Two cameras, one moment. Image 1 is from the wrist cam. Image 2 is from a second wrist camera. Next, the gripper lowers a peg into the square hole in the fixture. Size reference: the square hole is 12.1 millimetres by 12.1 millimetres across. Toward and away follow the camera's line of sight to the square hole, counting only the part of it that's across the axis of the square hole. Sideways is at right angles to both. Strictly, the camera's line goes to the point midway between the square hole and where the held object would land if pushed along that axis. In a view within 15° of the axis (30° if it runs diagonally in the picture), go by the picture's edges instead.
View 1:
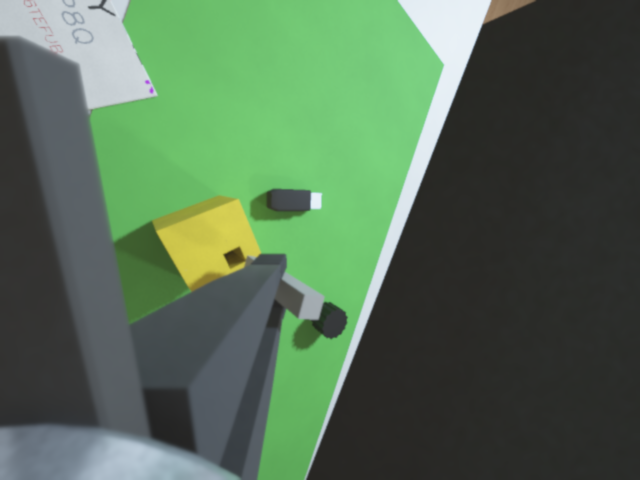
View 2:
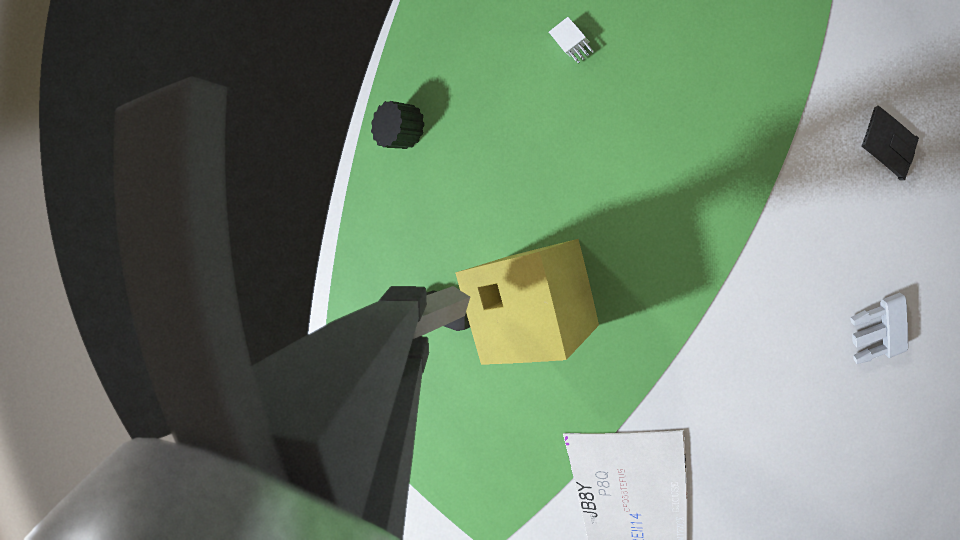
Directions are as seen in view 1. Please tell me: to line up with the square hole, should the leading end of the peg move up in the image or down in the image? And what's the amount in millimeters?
Up, 1.3 mm
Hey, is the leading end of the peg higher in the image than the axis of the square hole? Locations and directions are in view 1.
No
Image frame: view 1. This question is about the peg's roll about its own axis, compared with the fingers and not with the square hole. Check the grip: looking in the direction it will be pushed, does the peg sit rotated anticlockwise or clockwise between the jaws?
It sits rotated clockwise between the jaws.
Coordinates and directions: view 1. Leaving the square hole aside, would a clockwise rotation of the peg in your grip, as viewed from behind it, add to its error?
Yes
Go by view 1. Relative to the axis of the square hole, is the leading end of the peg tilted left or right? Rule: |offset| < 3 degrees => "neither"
neither
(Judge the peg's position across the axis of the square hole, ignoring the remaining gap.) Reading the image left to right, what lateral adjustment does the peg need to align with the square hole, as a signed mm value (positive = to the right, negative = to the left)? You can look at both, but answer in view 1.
-6.4 mm
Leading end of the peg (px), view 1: (252, 264)
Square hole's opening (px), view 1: (234, 257)
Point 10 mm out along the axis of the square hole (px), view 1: (239, 261)
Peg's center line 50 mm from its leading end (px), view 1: (287, 290)
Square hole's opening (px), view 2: (490, 297)
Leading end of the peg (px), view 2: (459, 300)
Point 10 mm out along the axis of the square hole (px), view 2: (478, 302)
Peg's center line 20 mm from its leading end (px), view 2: (430, 312)
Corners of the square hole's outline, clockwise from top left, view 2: (478, 287), (496, 283), (503, 306), (484, 309)
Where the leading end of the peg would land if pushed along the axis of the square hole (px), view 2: (479, 292)
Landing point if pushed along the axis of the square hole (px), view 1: (244, 258)
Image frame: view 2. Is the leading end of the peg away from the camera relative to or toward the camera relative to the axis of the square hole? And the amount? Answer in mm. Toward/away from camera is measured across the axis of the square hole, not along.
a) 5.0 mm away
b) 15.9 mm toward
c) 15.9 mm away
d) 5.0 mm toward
a
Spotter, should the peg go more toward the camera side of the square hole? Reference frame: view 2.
Yes
